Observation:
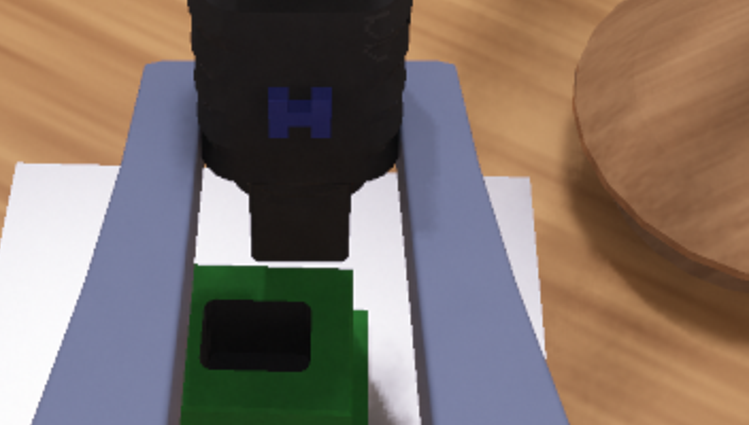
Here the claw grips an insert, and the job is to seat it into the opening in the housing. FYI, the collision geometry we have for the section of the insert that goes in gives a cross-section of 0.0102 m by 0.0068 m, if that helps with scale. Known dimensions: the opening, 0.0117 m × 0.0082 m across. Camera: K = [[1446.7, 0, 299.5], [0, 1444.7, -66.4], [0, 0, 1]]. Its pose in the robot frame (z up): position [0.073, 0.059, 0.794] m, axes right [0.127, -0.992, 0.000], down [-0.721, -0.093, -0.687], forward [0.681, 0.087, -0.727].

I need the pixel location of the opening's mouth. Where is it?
(256, 334)
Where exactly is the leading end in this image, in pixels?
(300, 235)
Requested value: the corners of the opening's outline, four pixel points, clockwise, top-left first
(204, 298), (312, 301), (309, 372), (198, 369)
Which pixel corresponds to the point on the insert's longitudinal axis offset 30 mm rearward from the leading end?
(300, 61)
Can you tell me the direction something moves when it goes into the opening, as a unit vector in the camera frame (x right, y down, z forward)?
[0.00, 0.69, 0.73]
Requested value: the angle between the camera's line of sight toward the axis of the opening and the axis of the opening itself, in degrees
28°
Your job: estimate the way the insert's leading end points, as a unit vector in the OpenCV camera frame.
[0.00, 0.69, 0.73]
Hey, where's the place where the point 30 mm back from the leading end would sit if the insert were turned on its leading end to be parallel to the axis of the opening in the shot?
(300, 61)
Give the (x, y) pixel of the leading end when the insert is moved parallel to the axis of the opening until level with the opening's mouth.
(300, 267)
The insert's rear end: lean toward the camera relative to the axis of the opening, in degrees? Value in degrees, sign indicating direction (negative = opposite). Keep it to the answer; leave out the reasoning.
0
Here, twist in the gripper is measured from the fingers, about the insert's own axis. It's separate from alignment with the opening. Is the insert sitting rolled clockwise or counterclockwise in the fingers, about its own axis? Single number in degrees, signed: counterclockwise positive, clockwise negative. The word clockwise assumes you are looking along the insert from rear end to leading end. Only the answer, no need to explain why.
0
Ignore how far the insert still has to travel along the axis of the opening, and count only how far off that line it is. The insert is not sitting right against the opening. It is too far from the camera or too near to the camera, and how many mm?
Too far from the camera, by 8.0 mm.
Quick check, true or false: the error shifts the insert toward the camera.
False
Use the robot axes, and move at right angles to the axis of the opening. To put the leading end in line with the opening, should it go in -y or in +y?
+y
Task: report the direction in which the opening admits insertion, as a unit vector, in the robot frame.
[0.00, 0.00, -1.00]
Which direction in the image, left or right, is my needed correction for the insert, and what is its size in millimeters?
Left, 4.9 mm
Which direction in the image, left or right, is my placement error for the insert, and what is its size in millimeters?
Right, 4.9 mm
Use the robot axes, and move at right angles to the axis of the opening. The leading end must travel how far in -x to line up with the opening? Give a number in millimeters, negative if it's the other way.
8.7
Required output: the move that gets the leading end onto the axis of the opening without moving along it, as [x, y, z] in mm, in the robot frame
[-8.7, 3.6, 0.0]
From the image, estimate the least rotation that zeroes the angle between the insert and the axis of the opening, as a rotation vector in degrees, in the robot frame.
[0, 0, 0]
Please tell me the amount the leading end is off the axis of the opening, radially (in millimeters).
9.4 mm
